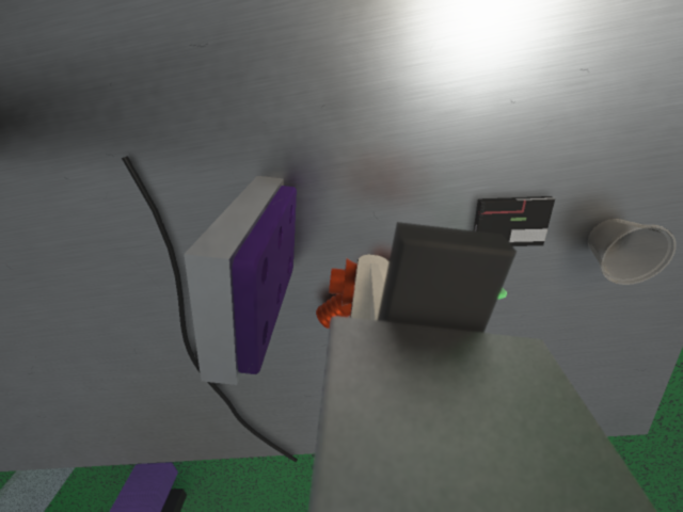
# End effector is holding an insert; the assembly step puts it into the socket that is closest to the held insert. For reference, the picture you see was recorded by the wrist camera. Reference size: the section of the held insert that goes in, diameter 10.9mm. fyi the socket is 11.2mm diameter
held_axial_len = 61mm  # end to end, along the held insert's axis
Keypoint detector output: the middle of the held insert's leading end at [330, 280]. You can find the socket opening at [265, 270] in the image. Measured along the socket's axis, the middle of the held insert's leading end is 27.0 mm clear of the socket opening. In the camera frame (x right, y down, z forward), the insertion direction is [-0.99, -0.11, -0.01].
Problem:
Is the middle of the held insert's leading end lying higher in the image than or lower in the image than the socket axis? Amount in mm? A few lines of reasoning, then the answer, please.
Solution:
Leading end at [330, 280], socket at [265, 270]
Gap along the axis ≈ 27.0 mm
Pushed straight in, it lands at [266, 273]
Its miss has a component of 2.3 px down in the image
Scale that way ≈ 2.4 px/mm
Offset = 2.3 / 2.4 = 1.0 mm
Final answer: lower, 1.0 mm

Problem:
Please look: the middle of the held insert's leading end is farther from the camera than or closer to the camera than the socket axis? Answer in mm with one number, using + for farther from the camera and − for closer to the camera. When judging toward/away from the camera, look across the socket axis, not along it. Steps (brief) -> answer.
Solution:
Leading end at [330, 280], socket at [265, 270]
Gap along the axis ≈ 27.0 mm
Pushed straight in, it lands at [266, 273]
Its miss has a component of 2.1 px farther from the camera
Scale that way ≈ 0.48 px/mm
Offset = 2.1 / 0.48 = 4.4 mm
Final answer: 4.4

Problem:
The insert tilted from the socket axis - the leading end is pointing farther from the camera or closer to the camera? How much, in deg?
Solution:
0°
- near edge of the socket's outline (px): [262, 270]
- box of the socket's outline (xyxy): [261, 257, 268, 284]
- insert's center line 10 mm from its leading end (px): [353, 283]
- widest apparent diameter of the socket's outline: 27 px
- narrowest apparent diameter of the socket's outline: 6 px
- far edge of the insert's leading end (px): [330, 280]
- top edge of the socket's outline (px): [266, 257]
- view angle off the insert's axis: 89°
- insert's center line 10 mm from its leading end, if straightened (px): [353, 283]
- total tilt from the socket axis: 1°
